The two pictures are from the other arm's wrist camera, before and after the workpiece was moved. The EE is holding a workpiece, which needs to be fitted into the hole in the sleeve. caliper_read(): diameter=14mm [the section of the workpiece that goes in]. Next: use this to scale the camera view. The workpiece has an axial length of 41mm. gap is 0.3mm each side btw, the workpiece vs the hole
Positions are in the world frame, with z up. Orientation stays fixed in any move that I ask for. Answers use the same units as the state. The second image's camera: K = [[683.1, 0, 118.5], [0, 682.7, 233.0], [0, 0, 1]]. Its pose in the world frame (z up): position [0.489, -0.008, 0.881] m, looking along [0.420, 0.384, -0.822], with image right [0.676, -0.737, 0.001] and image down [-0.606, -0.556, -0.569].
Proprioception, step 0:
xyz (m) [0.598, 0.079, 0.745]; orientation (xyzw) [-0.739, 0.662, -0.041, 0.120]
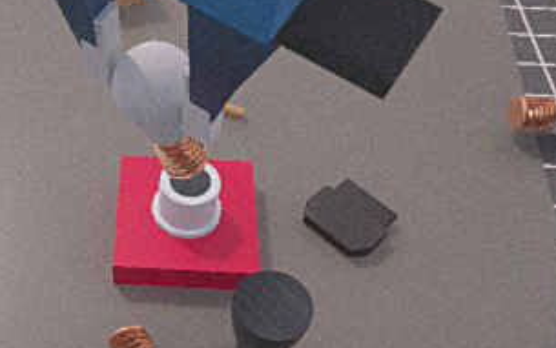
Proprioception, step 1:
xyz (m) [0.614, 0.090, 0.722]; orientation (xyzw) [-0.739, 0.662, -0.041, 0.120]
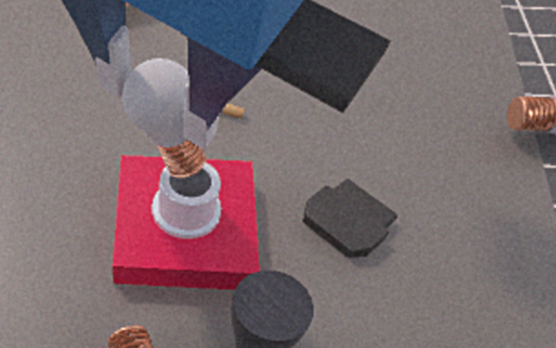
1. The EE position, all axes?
[0.614, 0.090, 0.722]
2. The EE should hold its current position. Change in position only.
[0.000, 0.000, 0.000]
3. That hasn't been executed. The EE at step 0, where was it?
[0.598, 0.079, 0.745]
